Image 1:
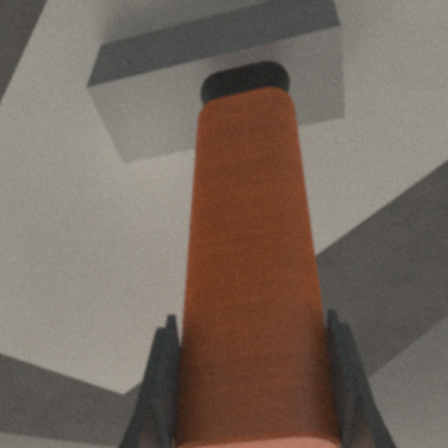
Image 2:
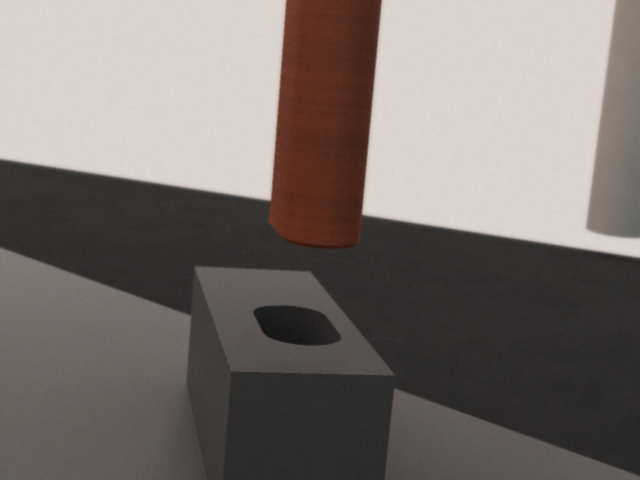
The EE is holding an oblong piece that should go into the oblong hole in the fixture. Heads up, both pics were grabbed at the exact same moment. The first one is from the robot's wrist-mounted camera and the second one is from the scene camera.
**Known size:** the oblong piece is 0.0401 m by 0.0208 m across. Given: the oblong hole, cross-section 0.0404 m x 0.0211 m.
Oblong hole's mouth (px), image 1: (244, 90)
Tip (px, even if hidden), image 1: (245, 116)
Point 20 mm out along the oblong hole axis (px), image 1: (245, 115)
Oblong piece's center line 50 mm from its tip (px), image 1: (248, 196)
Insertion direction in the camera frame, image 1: [-0.02, -0.82, 0.57]
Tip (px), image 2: (312, 234)
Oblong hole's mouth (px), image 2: (295, 324)
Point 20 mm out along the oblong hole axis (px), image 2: (302, 252)
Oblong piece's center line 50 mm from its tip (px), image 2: (328, 47)
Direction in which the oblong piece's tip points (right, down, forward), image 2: [-0.08, 0.98, 0.18]
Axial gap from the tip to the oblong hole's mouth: 25.3 mm
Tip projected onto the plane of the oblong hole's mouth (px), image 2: (304, 324)
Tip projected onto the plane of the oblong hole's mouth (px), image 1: (244, 85)

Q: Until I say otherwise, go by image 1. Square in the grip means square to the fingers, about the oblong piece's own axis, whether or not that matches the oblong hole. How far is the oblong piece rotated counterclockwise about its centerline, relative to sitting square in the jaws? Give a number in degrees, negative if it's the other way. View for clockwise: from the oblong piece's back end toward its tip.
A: 11

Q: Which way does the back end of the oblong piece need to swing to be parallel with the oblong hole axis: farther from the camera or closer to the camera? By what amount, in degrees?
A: 0°

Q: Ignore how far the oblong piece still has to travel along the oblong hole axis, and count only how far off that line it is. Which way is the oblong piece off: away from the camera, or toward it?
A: toward

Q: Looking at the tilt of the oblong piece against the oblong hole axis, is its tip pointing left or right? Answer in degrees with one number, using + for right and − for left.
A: 0
